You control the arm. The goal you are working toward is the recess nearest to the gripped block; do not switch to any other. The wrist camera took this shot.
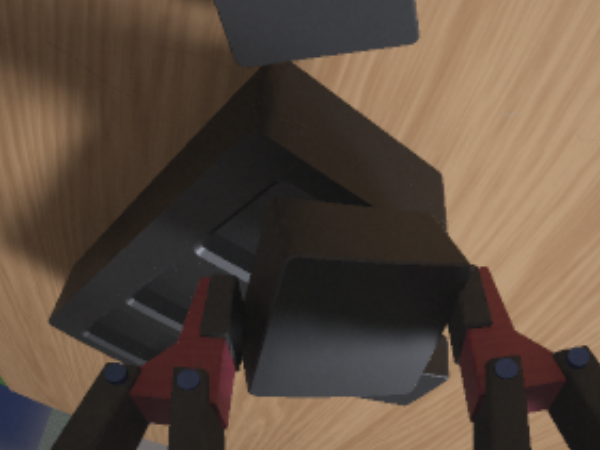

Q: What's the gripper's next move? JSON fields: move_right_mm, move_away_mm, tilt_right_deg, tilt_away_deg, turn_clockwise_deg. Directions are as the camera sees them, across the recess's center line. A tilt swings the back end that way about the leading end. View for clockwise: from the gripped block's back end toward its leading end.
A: {"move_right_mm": -10.3, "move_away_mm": 13.1, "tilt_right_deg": -17, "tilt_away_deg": 19, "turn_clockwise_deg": 24}

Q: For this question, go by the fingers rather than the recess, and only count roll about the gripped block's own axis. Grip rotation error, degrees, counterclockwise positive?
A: -17.6°

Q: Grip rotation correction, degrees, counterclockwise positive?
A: +17.6°

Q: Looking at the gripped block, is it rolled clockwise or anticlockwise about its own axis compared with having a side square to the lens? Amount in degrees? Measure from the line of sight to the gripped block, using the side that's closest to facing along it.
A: Clockwise, 32.1 degrees
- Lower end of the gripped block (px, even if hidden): (334, 275)
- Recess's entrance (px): (296, 256)
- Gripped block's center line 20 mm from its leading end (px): (356, 330)
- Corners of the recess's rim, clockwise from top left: (196, 250), (282, 183), (403, 258), (307, 309)
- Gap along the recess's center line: 13.7 mm
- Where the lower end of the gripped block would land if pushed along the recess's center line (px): (338, 232)
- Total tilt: 25.4 degrees
